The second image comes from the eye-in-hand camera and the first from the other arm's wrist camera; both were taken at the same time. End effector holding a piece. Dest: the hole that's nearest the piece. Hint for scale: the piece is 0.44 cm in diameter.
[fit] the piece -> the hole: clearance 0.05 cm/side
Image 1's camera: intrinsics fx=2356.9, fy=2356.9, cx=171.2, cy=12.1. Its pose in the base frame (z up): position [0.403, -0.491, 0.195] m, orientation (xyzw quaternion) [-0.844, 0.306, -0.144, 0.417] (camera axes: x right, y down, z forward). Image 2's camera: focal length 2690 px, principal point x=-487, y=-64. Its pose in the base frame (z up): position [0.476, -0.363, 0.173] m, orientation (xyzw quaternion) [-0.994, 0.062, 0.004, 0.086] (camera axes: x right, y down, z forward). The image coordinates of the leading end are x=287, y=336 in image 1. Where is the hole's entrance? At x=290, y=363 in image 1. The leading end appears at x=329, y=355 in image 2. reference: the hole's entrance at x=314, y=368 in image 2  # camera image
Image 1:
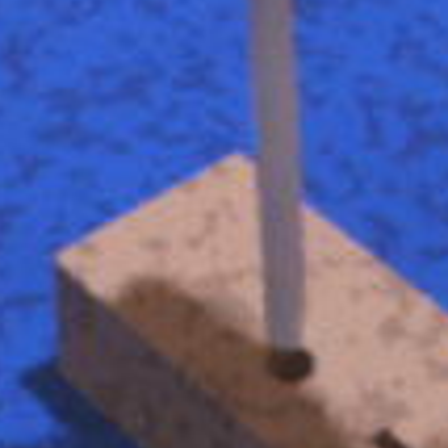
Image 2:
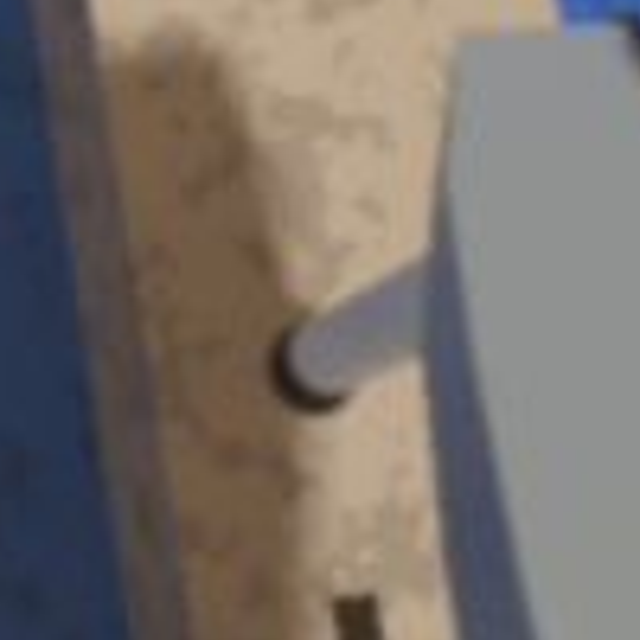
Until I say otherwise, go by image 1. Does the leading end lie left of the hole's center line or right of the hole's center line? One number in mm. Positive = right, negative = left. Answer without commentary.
-0.4
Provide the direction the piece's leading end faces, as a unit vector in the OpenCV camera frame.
[0.07, 0.86, 0.51]
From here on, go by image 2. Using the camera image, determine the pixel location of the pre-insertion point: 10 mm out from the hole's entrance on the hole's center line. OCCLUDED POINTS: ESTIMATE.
x=365, y=366
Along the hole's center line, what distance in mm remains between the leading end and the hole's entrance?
3.3 mm
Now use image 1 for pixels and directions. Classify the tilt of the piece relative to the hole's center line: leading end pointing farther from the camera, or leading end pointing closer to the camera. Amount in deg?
7 degrees closer
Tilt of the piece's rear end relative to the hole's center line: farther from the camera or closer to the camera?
farther
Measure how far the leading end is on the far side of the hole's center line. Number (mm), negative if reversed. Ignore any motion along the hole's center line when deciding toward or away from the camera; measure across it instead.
0.6
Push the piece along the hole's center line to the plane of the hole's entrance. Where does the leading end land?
x=287, y=359
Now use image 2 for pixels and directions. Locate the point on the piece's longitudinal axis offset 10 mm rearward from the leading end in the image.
x=384, y=326
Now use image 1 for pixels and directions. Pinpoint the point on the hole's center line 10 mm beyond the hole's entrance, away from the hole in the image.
x=292, y=293
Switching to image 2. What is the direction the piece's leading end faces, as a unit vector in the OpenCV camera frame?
[0.01, 0.30, 0.95]
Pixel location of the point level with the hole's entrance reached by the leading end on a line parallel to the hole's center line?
x=313, y=356
